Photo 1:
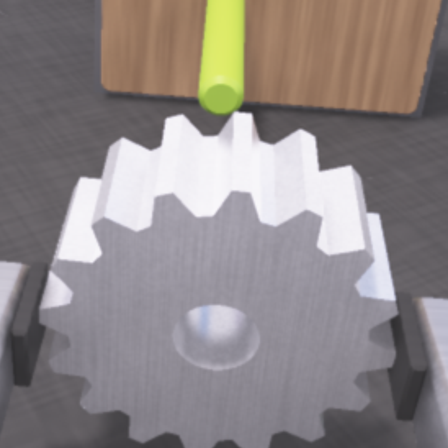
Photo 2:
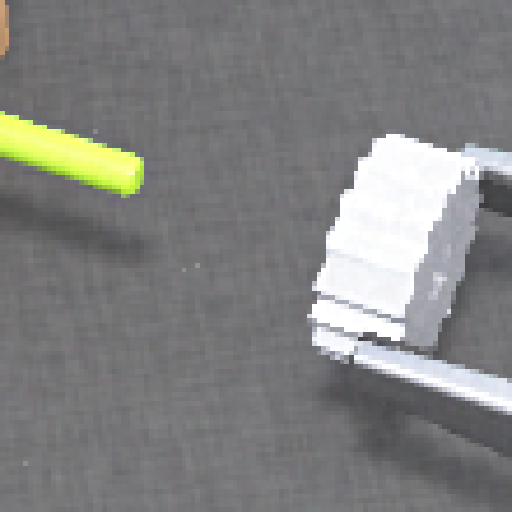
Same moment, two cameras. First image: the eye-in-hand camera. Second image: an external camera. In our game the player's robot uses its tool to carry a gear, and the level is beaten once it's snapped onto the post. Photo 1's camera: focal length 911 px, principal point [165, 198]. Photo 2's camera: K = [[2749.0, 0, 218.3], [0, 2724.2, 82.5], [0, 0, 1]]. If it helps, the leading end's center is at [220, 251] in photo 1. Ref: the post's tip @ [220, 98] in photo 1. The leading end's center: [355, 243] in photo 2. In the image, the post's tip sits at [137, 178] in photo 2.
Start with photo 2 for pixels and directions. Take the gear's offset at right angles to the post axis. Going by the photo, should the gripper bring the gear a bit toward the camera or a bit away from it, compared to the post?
A bit toward the camera, 1 mm.
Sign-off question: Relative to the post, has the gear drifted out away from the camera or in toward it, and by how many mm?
Out away from the camera, 1 mm
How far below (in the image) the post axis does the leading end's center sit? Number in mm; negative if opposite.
-1
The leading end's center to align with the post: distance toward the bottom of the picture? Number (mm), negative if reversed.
+1
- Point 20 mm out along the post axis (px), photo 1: [218, 145]
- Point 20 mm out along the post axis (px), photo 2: [214, 203]
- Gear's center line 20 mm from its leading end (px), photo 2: [436, 269]
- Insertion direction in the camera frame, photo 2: [-0.91, -0.28, 0.30]
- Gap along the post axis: 55 mm
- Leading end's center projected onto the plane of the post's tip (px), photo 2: [140, 174]
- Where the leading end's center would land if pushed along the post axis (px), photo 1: [226, 98]
